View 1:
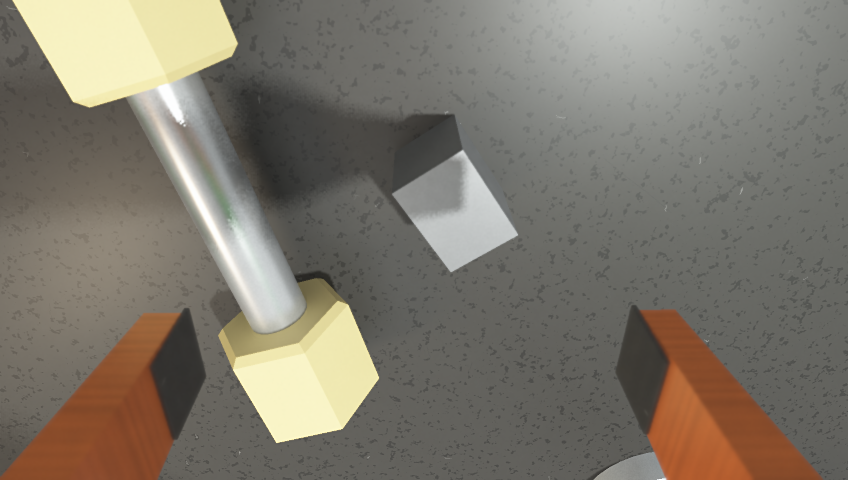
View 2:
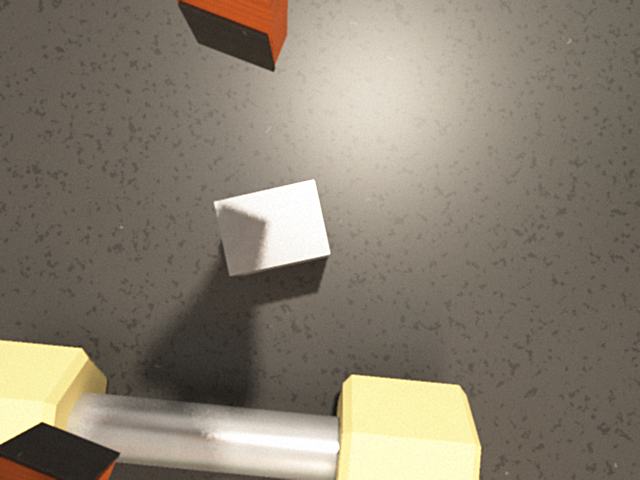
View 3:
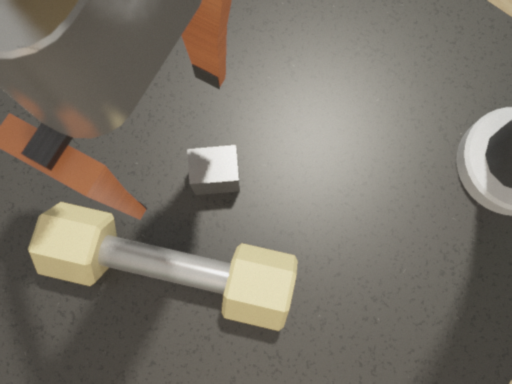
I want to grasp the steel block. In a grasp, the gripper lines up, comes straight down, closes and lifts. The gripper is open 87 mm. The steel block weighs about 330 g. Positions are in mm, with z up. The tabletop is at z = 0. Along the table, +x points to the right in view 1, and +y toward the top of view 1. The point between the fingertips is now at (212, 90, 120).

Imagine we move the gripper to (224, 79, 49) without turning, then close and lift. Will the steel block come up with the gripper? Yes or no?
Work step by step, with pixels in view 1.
Open fingertips: (316, 223) and (580, 223)
Their height above the table: 49 mm
Way in: clear.
Between the pads: nothing. They close 9 mm short of it.
Answer: No
